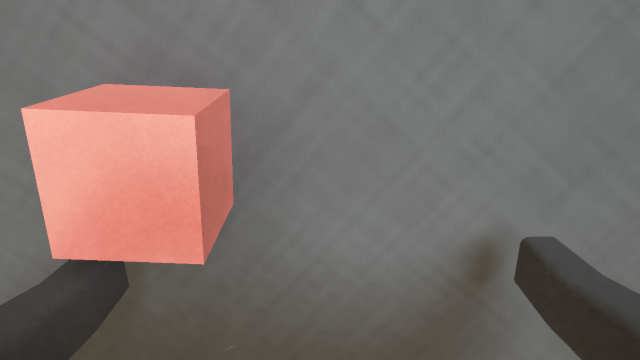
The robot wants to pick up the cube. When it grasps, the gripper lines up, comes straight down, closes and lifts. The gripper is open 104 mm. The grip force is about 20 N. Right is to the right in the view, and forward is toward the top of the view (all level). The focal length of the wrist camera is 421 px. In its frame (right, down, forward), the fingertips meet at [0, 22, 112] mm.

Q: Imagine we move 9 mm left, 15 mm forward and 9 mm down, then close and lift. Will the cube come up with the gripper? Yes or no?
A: No
